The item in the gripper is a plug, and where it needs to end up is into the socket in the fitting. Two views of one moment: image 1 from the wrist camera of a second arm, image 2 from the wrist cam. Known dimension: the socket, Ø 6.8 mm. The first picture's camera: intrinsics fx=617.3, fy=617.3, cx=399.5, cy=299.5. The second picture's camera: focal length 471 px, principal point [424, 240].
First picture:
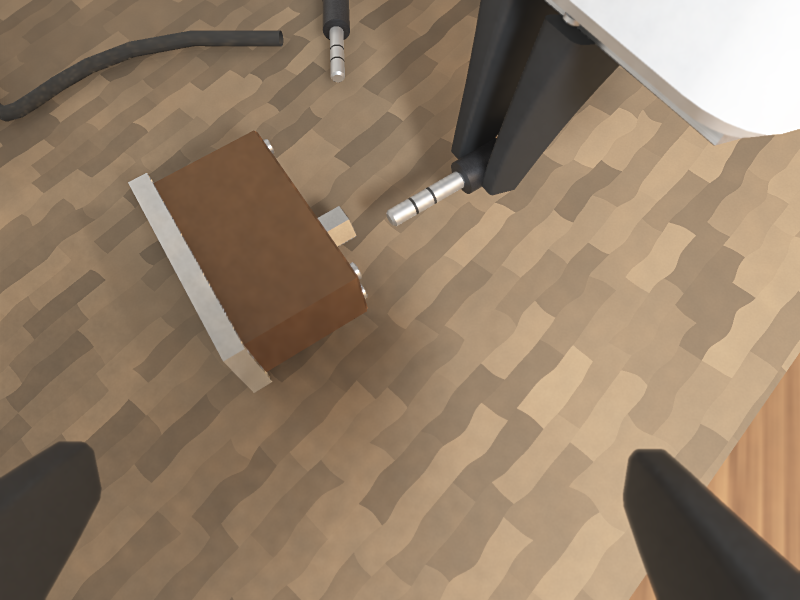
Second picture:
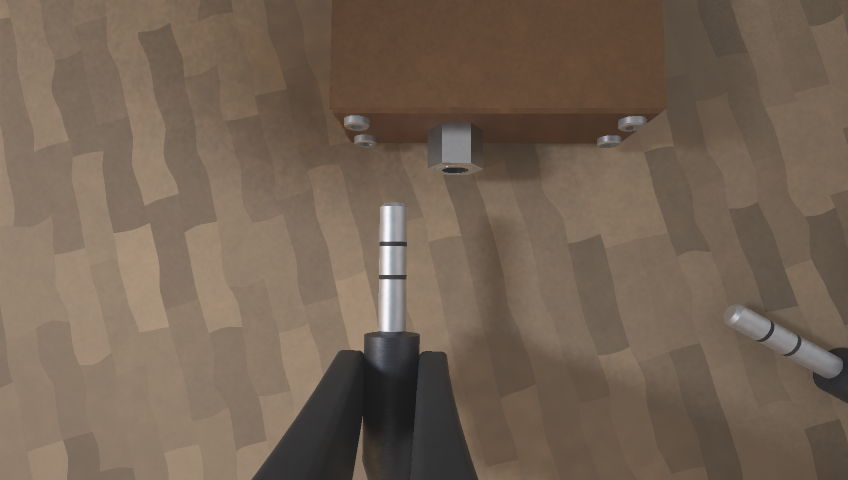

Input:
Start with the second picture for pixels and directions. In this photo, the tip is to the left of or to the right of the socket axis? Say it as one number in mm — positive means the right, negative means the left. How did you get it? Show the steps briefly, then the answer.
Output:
Tip at [393, 203], socket at [455, 170]
Gap along the axis ≈ 10.4 mm
Pushed straight in, it lands at [394, 159]
Its miss has a component of 60.9 px to the left
Scale that way ≈ 4.08 px/mm
Offset = 60.9 / 4.08 = 14.9 mm
Final answer: -14.9
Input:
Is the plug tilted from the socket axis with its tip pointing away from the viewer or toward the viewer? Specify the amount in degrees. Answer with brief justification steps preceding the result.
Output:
If it were straight, the plug would be seen about 81° from end-on
It's seen about 81° from end-on
Its back end leans 81 - 81 = 0°
Final answer: 0°
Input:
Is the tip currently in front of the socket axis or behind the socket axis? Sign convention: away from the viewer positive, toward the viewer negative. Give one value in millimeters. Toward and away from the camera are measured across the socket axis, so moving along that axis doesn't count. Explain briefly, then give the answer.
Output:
The second picture: tip at [393, 203], socket at [455, 170]
The first picture: tip at [389, 219], socket at [347, 221]
Let g be the gap along the axis, d the offset away from the second picture's camera, and s the offset to the right in the second picture
s ≈ -14.9 mm
In the second picture it looks 7.6 mm out along the axis: 0.97 g + 0.23 d + 0.01 s = 7.6
In the first picture it looks 6.6 mm across the axis (down is positive): 0.57 d - 0.82 s = 6.6
Solving: g = 10.3 mm, d = -9.9 mm
Final answer: -9.9
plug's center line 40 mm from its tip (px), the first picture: [484, 165]
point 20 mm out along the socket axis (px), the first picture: [393, 195]
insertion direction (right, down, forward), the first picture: [-0.84, 0.51, -0.17]
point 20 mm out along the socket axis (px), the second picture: [454, 248]
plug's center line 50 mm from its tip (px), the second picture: [391, 424]
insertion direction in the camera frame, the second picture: [0.01, -1.00, 0.08]
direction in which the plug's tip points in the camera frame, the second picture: [0.01, -1.00, 0.08]
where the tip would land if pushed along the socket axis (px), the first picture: [364, 234]
